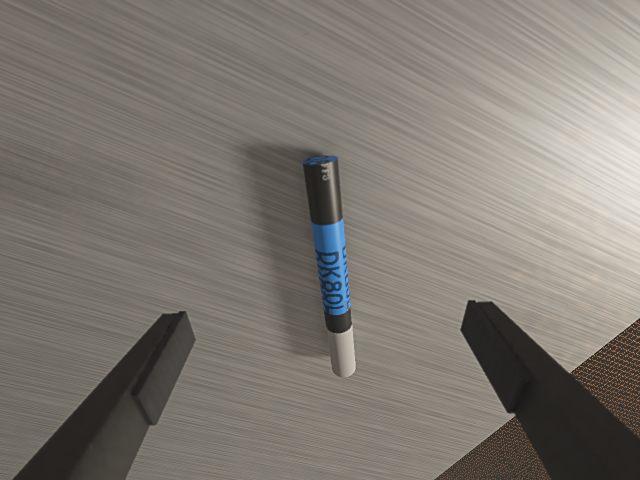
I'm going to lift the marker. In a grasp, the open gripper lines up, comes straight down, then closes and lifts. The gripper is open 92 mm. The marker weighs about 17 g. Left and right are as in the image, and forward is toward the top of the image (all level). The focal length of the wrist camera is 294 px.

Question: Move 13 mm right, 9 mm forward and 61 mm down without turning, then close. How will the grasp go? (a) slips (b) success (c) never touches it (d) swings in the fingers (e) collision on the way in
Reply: b

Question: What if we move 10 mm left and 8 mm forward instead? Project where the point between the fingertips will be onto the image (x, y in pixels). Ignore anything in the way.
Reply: (297, 302)

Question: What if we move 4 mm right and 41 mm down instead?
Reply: (332, 255)

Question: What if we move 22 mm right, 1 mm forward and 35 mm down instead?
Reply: (373, 261)

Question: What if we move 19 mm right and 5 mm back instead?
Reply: (382, 330)

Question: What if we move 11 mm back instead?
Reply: (326, 342)

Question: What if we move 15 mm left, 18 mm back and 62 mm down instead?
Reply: (295, 263)

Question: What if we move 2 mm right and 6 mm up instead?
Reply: (333, 333)

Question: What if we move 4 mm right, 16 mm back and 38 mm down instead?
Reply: (332, 287)
